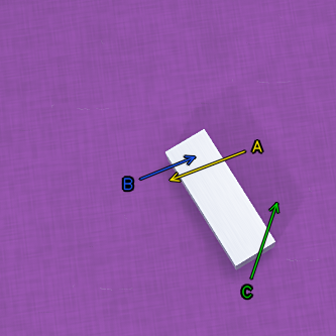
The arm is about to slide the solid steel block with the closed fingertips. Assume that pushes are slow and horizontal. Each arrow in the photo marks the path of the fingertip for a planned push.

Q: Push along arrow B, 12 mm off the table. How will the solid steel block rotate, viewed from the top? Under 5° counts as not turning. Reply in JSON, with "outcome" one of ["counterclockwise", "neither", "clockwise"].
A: {"outcome": "clockwise"}
